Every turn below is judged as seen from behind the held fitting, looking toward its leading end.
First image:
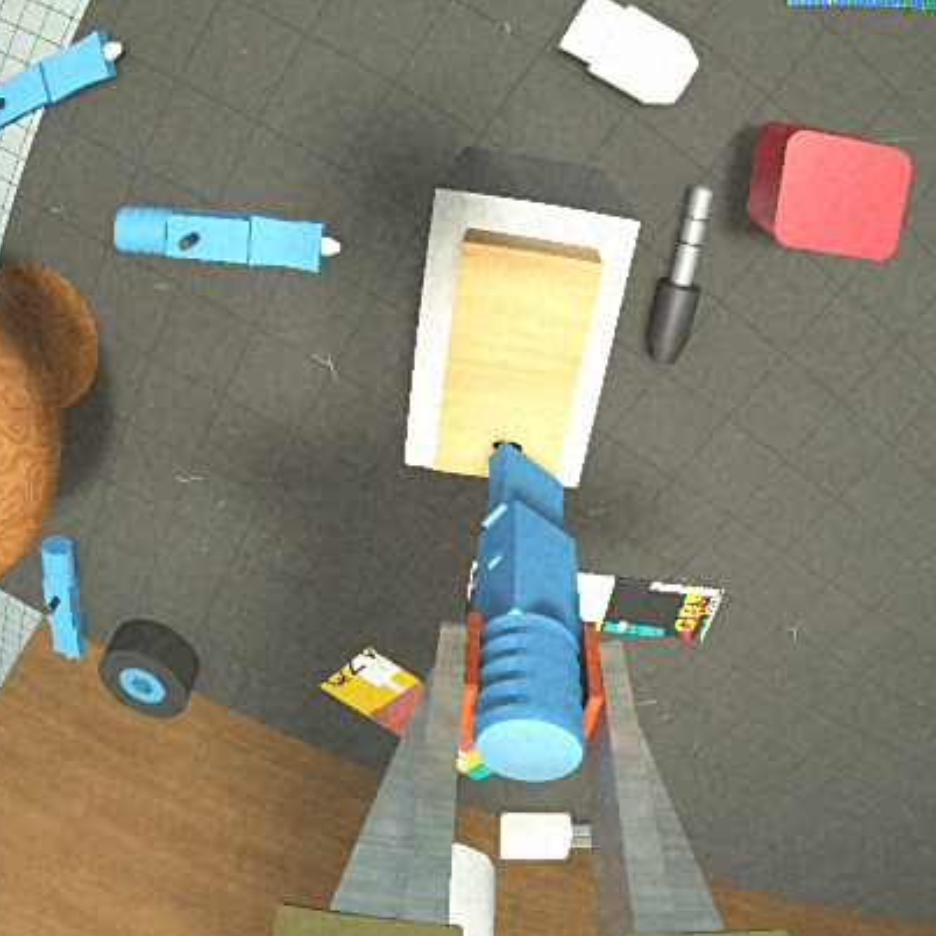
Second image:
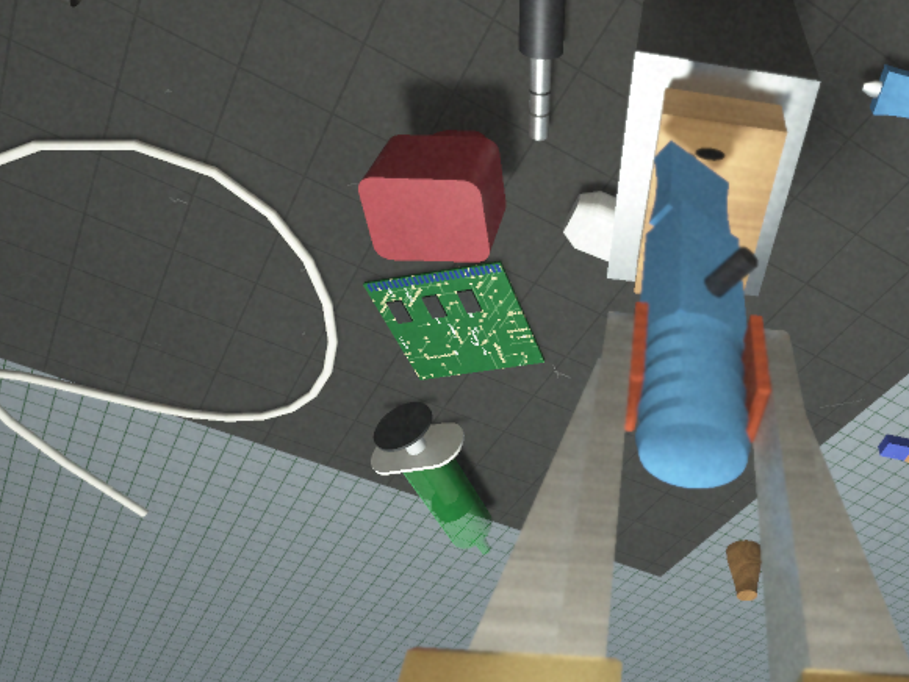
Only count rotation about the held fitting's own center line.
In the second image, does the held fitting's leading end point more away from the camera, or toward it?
away
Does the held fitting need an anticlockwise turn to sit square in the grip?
yes
